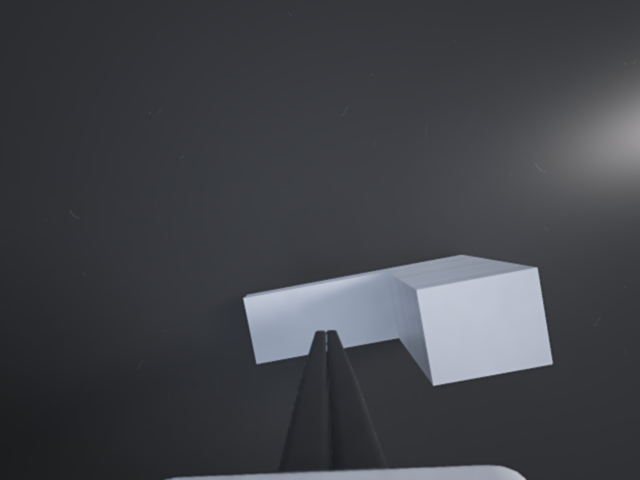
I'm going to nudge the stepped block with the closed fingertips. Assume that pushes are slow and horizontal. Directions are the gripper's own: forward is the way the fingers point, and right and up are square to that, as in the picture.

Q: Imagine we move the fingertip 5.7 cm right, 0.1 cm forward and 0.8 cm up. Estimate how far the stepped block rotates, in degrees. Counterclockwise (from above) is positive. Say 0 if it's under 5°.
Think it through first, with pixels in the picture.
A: The push goes from (326, 338) to (431, 320).
In the picture, it goes mostly right.
The center of mass is at (418, 309). Projected to the push's height, it's at (432, 319).
The push's line passes through the center of mass.
Pushing right, through the center of mass, slides it with almost no turn.
Answer: 0
